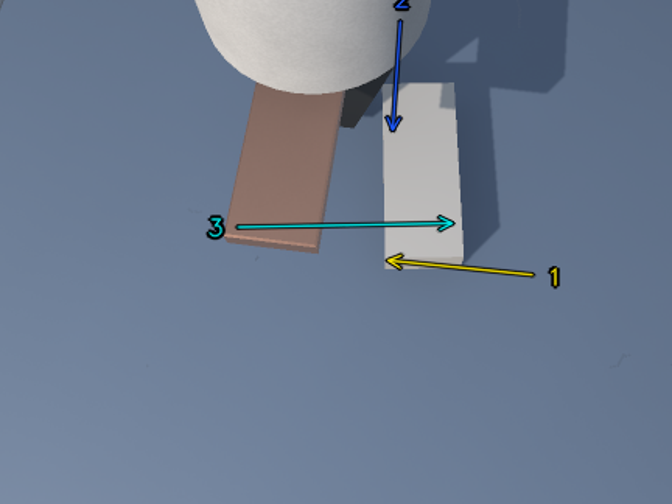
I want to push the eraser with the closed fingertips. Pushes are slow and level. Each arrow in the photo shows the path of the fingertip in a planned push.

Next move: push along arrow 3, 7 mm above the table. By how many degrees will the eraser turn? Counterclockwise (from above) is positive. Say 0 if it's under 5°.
47
